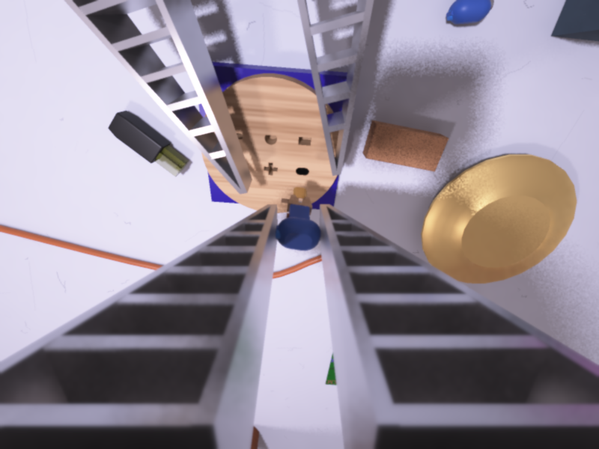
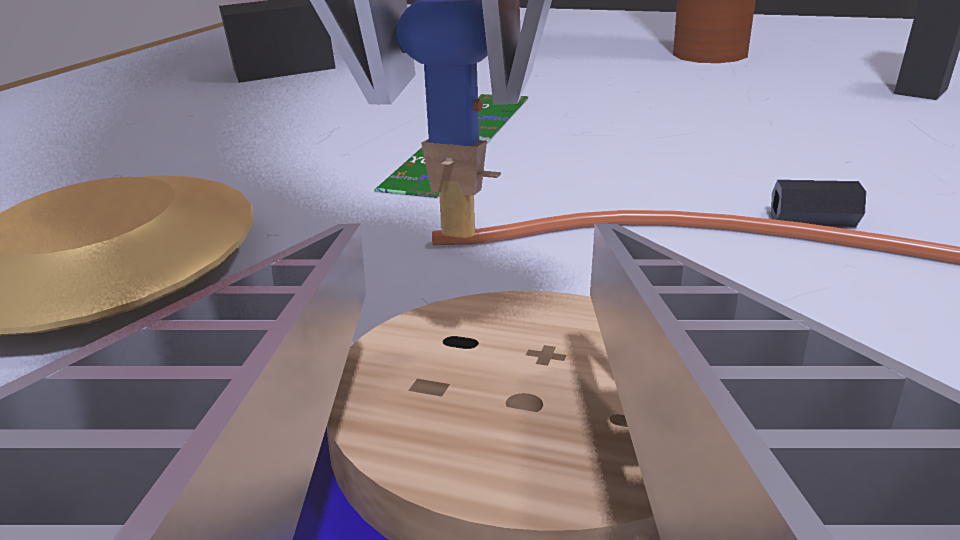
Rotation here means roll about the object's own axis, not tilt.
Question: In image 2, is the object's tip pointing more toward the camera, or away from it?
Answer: away
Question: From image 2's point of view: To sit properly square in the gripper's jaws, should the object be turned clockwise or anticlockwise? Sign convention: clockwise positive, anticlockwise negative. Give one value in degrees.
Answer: -9.4
